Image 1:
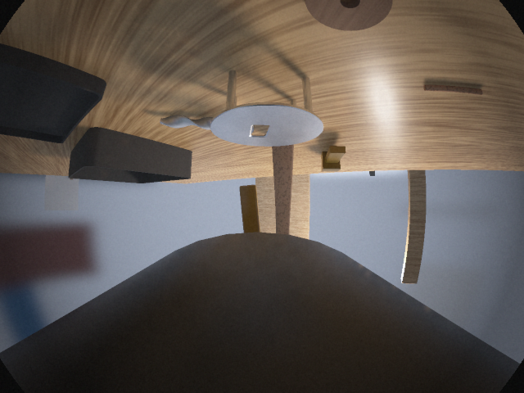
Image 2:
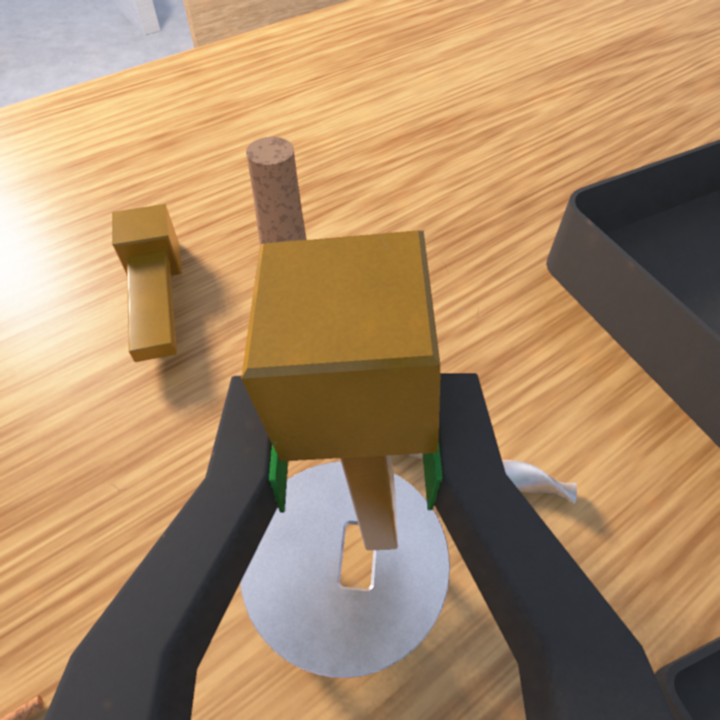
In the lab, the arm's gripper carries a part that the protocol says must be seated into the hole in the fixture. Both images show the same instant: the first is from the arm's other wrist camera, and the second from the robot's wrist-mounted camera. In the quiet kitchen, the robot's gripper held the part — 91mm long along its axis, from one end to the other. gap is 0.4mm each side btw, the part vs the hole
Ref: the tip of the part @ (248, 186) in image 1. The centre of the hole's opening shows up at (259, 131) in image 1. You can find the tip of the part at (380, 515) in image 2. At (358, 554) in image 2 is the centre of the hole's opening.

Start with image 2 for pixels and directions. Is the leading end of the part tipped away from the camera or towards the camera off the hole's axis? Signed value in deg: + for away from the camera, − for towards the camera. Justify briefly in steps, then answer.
If it were straight, the part would be seen about 20° from end-on
It's seen about 21° from end-on
Its tail end leans 21 - 20 = 1° away from the camera, so its leading end points towards the camera
So: -1
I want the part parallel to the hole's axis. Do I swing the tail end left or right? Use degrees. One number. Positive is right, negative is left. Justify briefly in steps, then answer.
Leading end at (380, 515)
50 mm back along its center line: (364, 427)
If it were straight, that would be at (387, 429)
The difference has a component of 23.7 px left
At about 4.76 px/mm, that's 23.7 / 4.76 = 5.0 mm
Its tail end leans asin(5.0 / 50) = 6° that way, so its leading end points right
So: 6
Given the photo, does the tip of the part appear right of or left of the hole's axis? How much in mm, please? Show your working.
Leading end at (380, 515), hole at (358, 554)
Gap along the axis ≈ 34.2 mm
Pushed straight in, it lands at (377, 552)
Its miss has a component of 19.1 px right
Scale that way ≈ 3.01 px/mm
Offset = 19.1 / 3.01 = 6.3 mm
So: Right, 6.3 mm
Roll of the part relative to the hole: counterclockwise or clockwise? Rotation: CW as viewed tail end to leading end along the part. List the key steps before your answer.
Across its leading end, its midline runs from (366, 516) to (394, 514)
Matched to the hole, that would run from (366, 514) to (394, 516)
So it's rolled about 6° counterclockwise
So: Counterclockwise
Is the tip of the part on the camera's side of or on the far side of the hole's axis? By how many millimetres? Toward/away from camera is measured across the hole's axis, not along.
Far side, 1.0 mm
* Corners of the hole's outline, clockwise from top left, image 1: (252, 125), (270, 126), (265, 137), (250, 136)
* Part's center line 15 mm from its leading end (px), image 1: (250, 211)
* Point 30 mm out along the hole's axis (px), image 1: (259, 179)
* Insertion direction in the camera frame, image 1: [0.01, -1.00, 0.02]
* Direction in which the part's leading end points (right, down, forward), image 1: [-0.09, -1.00, 0.00]
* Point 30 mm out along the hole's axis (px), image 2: (357, 522)
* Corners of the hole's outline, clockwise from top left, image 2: (346, 522), (375, 525), (370, 588), (339, 585)
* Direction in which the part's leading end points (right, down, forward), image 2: [0.10, 0.60, 0.80]
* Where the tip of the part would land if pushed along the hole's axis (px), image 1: (249, 131)
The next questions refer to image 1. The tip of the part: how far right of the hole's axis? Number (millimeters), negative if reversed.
-6.4
